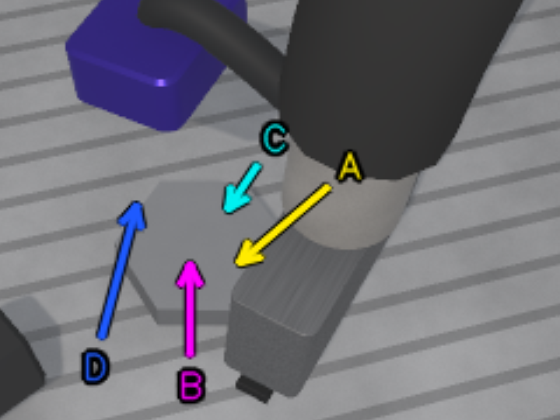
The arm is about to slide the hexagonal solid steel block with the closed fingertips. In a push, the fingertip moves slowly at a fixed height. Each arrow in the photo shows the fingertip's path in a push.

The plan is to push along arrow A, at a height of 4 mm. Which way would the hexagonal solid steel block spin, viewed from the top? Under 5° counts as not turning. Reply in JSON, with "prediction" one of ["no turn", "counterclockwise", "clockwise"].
{"prediction": "clockwise"}
